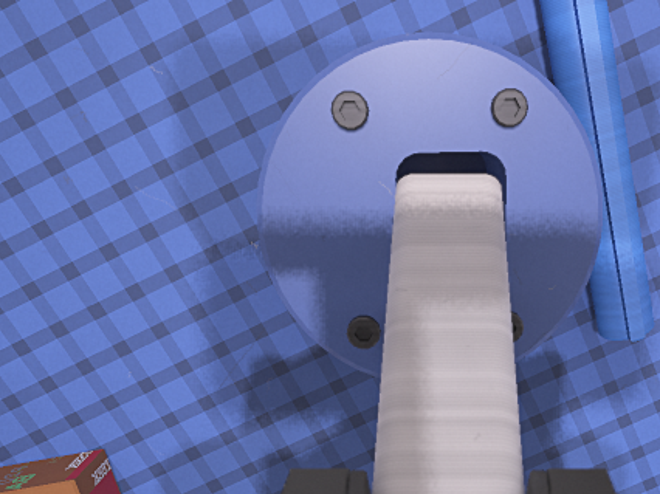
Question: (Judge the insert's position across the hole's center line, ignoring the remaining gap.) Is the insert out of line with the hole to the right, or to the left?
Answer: left
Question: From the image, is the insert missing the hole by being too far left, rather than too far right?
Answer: Yes
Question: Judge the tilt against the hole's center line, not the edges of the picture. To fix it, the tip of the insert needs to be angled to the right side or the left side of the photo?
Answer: It needs to be angled to the left side.
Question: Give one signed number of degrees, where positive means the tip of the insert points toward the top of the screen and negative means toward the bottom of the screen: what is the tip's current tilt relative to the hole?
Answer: 33
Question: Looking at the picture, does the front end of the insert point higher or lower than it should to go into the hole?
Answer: higher
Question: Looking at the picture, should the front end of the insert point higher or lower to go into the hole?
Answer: lower
